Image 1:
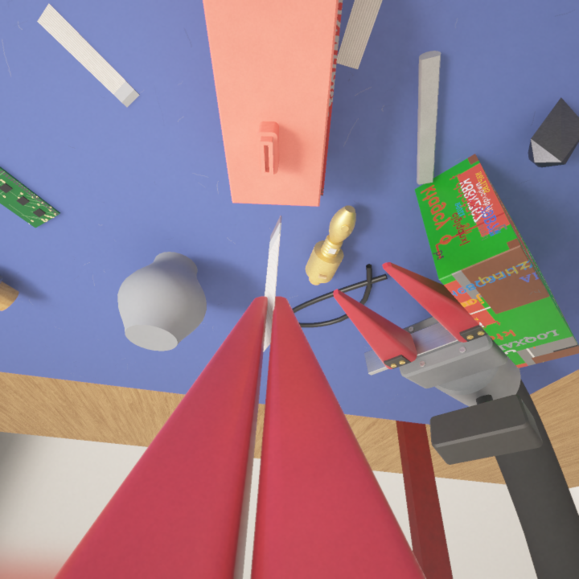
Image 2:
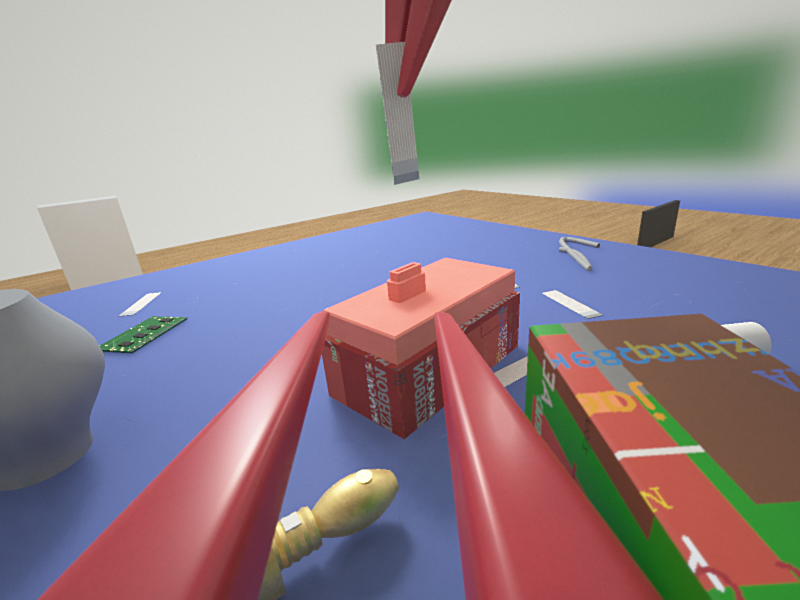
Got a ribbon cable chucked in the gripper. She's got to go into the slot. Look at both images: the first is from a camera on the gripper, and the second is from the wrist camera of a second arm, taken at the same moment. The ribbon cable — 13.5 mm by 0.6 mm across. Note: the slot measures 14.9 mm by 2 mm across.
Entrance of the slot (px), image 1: (266,159)
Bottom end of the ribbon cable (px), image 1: (276,226)
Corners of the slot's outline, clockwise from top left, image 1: (264,145), (268,145), (269,172), (265,172)
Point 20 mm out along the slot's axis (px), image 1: (262,183)
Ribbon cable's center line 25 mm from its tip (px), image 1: (271,273)
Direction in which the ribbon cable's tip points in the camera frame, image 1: [0.05, -0.84, 0.55]
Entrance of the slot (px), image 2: (405,267)
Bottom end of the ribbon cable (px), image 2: (407,181)
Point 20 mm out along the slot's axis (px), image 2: (402,231)
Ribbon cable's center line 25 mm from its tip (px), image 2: (400,125)
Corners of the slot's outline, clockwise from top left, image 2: (394,271), (413,263), (416,264), (397,271)
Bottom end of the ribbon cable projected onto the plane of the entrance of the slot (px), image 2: (413,271)
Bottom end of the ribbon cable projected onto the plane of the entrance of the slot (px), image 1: (283,165)
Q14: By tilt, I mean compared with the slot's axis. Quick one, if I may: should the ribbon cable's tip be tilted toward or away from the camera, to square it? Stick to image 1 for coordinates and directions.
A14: Away
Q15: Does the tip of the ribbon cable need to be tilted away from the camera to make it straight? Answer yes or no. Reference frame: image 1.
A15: yes
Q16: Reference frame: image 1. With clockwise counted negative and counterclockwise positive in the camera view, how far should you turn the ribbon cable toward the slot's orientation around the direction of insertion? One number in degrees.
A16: +20°
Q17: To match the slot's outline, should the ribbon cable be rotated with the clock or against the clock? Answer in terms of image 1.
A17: against
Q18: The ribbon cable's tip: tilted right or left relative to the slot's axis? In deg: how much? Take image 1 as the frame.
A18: 1 degree left
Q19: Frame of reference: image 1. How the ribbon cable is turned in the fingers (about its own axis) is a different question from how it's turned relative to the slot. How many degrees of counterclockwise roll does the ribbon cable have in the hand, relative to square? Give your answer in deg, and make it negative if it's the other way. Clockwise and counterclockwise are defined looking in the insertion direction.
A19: -21
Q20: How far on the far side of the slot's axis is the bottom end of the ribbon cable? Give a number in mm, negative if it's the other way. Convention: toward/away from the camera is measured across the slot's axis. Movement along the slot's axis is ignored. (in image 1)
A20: 1.9
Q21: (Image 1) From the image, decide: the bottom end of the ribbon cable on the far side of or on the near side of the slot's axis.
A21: Far side
